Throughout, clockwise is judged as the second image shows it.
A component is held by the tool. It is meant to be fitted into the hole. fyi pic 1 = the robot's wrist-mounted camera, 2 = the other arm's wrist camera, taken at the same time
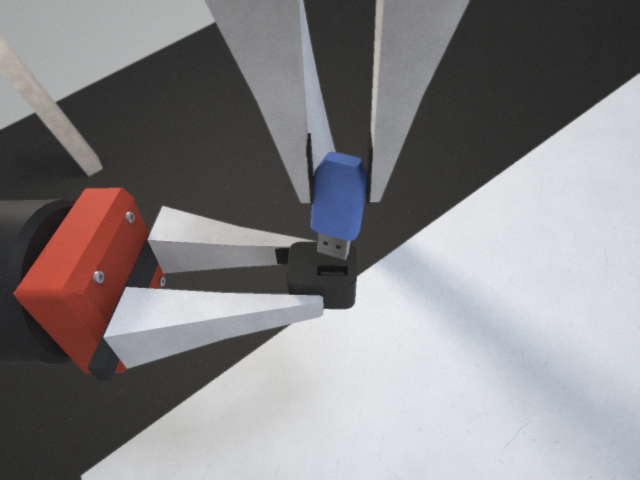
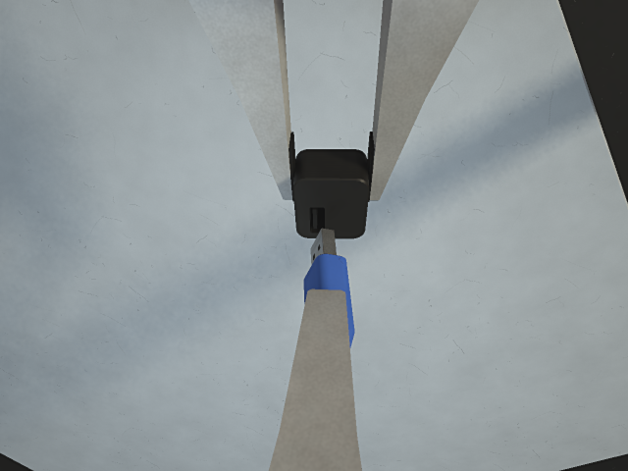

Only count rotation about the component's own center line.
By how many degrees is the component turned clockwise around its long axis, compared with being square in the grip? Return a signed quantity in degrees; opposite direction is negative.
+19
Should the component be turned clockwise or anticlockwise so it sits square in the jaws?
anticlockwise
